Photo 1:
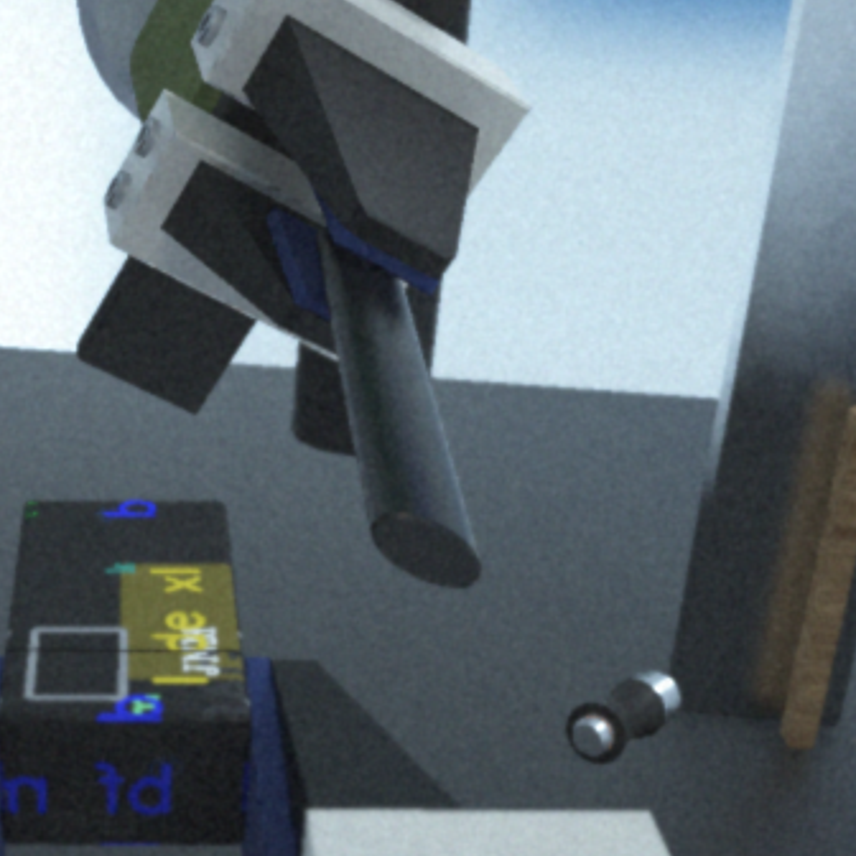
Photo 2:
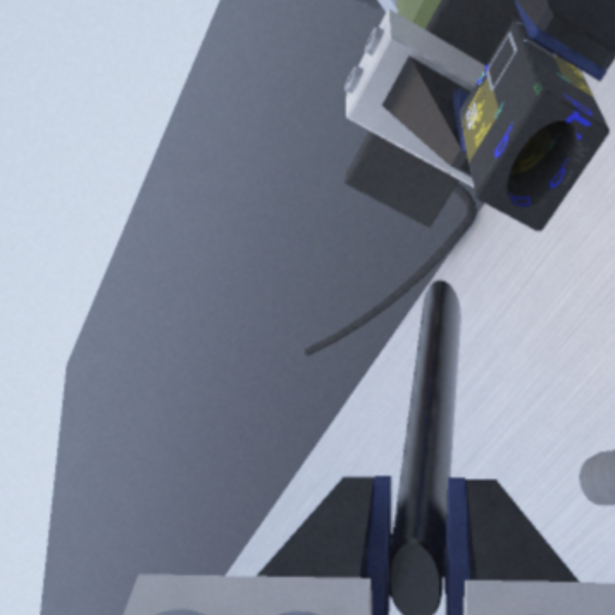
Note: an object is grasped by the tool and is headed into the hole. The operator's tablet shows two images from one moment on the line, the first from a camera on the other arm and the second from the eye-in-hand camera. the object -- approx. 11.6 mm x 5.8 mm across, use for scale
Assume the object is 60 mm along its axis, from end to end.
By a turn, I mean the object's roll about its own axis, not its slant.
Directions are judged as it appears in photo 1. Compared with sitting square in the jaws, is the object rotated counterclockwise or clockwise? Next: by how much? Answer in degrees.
clockwise, 4°
